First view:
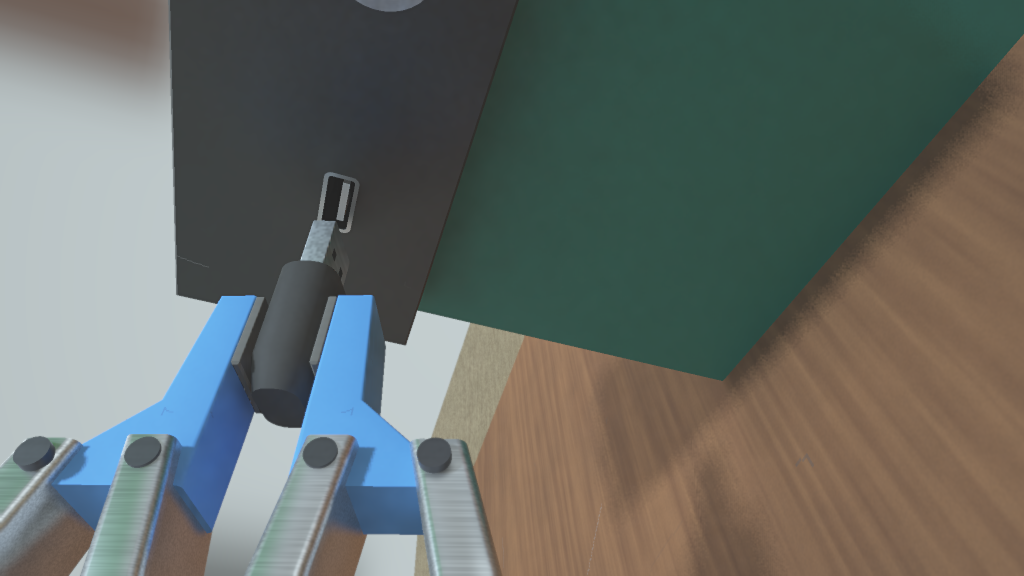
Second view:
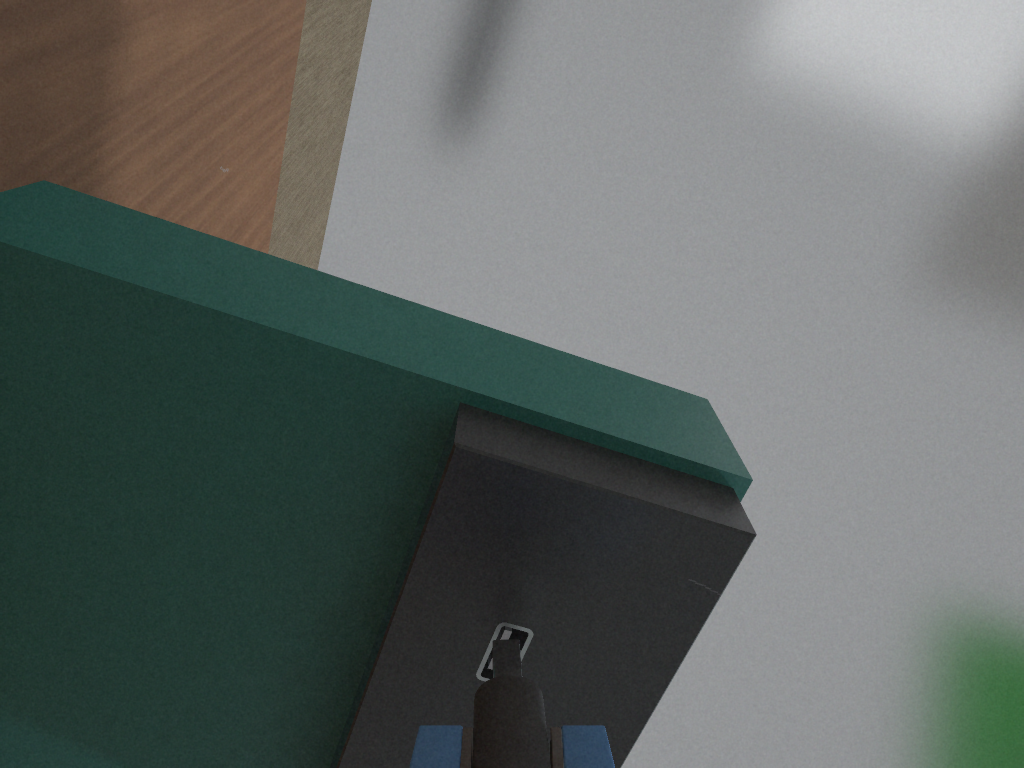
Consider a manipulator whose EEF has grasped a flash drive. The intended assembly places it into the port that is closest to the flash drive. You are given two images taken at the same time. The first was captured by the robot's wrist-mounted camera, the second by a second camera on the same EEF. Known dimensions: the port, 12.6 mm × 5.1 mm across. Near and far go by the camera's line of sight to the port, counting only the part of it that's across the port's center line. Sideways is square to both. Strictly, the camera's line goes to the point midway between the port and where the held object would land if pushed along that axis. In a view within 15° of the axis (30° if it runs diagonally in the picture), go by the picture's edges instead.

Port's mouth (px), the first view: (337,203)
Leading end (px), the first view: (332,241)
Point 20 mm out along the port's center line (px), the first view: (315,272)
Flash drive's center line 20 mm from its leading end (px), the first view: (307,325)
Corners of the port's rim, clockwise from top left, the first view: (328,175), (355,182), (346,230), (320,224)
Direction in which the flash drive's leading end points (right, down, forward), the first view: [0.06, -0.77, 0.63]
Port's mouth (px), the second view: (504,654)
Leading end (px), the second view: (506,668)
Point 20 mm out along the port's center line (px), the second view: (503,750)
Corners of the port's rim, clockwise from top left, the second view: (502,625), (529,632), (506,683), (479,676)
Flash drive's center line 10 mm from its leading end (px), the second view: (508,711)
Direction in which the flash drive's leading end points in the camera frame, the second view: [-0.04, -0.30, 0.95]
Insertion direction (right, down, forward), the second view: [0.00, -0.41, 0.91]
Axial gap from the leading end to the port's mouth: 7 mm
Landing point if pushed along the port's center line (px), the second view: (506,638)
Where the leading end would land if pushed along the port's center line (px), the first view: (339,218)
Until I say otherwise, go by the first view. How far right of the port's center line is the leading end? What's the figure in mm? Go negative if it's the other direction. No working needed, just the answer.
+1
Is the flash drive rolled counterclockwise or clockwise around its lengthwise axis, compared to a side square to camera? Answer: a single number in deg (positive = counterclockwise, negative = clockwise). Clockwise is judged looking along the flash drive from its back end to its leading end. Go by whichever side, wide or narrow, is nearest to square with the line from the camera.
+24
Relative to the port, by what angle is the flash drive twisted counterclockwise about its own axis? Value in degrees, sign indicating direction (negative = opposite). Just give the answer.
+19
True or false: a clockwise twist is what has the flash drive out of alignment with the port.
False
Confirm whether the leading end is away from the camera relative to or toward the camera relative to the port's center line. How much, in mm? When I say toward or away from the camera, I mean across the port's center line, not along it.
Away, 4 mm
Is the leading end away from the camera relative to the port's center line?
Yes
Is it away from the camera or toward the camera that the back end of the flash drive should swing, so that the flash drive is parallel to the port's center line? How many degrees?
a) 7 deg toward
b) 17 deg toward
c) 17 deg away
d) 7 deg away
a
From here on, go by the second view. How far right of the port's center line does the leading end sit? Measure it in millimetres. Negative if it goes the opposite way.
0
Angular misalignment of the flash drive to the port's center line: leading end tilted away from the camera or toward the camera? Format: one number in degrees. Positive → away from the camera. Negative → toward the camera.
+7
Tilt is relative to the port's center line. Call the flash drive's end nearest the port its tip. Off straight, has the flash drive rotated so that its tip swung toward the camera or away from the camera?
Away from the camera
